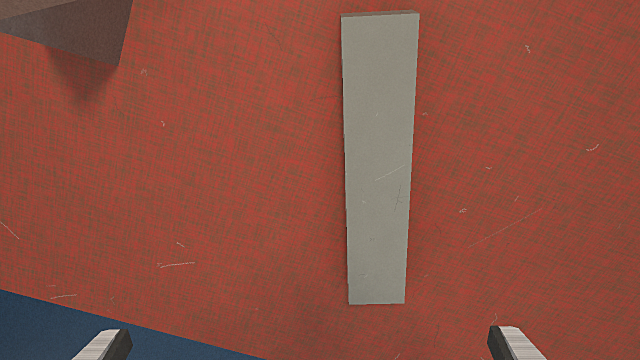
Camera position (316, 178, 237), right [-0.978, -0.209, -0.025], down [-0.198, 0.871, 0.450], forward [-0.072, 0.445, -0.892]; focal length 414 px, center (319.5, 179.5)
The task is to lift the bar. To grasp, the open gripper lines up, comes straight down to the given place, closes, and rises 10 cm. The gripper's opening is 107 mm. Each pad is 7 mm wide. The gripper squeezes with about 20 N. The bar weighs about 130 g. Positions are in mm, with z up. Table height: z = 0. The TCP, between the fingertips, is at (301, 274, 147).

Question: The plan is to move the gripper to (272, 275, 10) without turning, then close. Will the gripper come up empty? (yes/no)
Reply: no

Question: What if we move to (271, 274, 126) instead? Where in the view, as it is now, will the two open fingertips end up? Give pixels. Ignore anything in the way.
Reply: (242, 304) and (550, 300)

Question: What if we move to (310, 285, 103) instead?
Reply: (156, 266) and (419, 262)
